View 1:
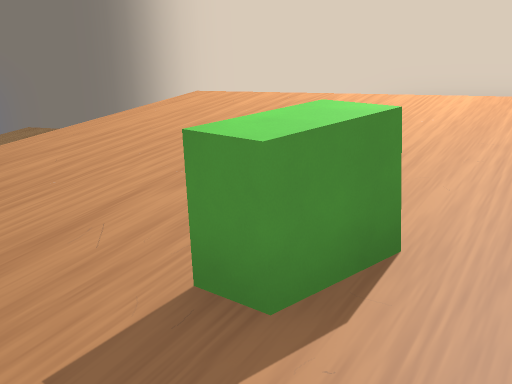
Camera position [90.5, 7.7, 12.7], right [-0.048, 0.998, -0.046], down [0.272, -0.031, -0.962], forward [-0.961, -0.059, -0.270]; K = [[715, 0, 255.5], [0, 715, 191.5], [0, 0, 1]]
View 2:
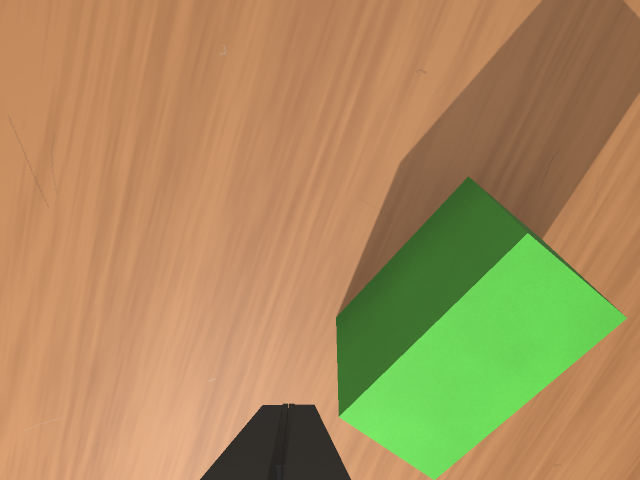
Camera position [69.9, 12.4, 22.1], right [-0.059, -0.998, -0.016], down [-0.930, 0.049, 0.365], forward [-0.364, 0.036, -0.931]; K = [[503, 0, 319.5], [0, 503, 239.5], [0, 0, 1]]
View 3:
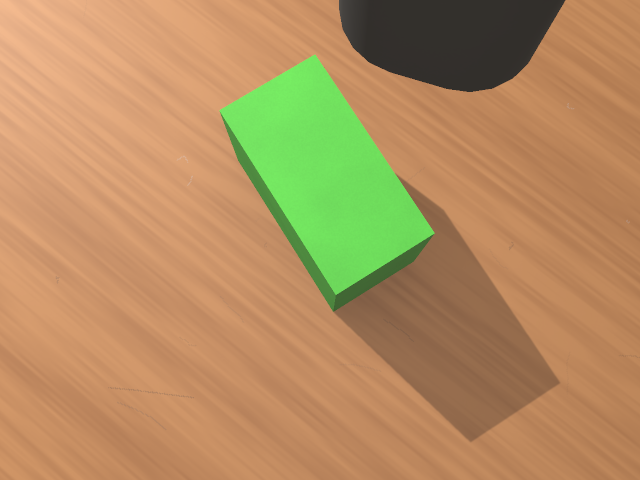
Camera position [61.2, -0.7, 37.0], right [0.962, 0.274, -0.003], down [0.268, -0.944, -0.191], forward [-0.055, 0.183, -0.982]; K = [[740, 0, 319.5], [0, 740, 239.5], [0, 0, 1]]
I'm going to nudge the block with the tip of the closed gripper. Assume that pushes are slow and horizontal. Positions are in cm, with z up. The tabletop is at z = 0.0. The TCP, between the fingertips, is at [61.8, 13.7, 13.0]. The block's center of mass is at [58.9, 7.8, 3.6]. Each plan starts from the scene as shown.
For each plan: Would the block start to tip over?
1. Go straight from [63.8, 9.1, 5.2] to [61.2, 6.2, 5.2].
No
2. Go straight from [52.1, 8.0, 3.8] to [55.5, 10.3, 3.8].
No
